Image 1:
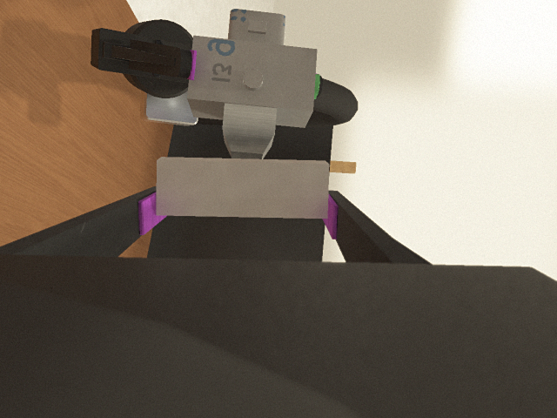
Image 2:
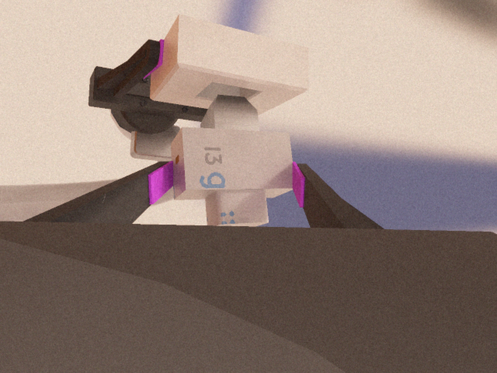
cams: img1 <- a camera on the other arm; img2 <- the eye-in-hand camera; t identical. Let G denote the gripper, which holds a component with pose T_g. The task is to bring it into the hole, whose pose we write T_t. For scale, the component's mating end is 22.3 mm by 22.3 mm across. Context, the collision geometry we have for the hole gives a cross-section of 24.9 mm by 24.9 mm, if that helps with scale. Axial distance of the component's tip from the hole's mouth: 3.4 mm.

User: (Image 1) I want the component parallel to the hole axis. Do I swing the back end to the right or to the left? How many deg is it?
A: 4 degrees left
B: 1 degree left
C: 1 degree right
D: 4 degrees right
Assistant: A

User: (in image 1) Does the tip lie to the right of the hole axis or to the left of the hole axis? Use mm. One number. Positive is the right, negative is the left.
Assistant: 0

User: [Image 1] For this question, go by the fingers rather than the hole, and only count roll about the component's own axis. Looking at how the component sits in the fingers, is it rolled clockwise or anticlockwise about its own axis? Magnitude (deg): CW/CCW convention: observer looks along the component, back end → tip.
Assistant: clockwise, 24 degrees

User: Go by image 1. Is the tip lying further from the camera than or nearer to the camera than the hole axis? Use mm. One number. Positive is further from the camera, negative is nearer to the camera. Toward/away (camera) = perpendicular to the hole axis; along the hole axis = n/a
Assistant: 0

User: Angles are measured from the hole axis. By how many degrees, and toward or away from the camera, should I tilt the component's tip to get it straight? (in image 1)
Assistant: 8 degrees, away from the camera.

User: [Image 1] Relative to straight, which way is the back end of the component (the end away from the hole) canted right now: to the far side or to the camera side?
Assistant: Far side
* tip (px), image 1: (246, 156)
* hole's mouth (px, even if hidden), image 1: (247, 164)
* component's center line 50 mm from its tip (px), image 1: (255, 50)
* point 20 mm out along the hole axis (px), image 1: (247, 119)
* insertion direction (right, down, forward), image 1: [-0.02, 1.00, 0.03]
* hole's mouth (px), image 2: (227, 94)
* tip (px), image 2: (226, 101)
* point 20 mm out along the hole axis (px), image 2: (226, 133)
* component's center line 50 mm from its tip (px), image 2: (235, 199)
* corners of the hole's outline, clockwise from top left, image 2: (195, 97), (213, 82), (260, 91), (239, 104)
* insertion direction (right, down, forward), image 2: [0.02, -1.00, 0.09]
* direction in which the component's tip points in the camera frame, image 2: [-0.09, -0.98, 0.19]
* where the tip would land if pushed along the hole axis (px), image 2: (226, 94)
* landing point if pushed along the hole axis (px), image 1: (246, 163)
